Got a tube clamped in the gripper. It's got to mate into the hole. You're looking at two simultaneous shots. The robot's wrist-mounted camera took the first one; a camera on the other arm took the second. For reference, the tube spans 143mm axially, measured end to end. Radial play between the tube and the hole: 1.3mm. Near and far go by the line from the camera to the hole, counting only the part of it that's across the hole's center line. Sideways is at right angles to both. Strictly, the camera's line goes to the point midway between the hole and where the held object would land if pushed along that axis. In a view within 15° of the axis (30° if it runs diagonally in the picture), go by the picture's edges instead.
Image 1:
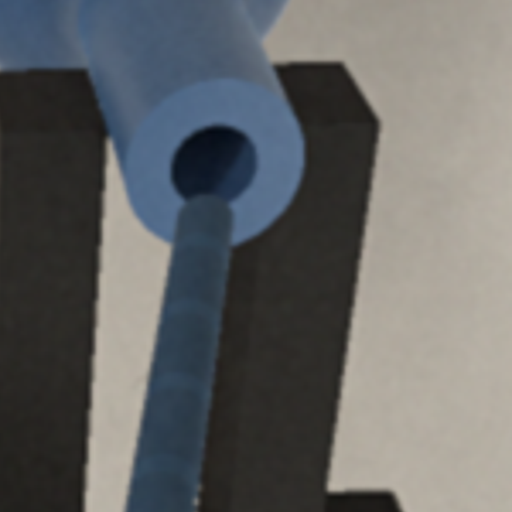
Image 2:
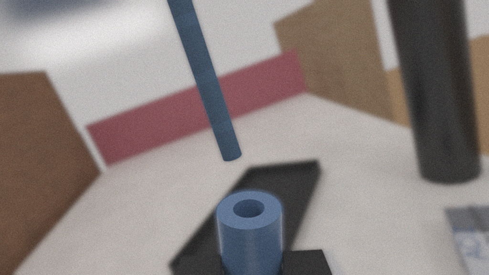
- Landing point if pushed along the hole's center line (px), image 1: [181, 152]
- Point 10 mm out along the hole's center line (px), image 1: [236, 227]
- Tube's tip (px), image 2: [232, 156]
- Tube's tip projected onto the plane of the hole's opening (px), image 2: [236, 205]

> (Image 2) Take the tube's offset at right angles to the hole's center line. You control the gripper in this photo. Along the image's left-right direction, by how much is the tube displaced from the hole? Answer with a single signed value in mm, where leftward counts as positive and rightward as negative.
+2.5 mm
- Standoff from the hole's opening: 11.3 mm
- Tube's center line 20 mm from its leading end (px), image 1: [183, 360]
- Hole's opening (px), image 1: [213, 167]

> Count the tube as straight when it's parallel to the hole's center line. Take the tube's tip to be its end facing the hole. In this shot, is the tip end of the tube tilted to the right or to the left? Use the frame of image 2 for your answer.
It's tilted to the right.
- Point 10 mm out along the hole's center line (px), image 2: [245, 164]

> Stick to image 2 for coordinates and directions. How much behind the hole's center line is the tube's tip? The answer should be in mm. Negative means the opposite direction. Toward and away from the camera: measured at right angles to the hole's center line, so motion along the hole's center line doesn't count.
1.3

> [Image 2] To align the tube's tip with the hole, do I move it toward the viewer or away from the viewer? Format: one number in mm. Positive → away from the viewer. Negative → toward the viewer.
-1.3
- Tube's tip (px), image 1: [205, 221]
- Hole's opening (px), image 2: [248, 208]
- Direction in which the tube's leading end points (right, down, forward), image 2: [0.28, 0.90, 0.34]
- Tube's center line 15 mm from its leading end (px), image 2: [207, 84]

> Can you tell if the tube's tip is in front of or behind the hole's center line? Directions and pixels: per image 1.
In front

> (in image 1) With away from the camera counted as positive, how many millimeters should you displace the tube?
2.2 mm
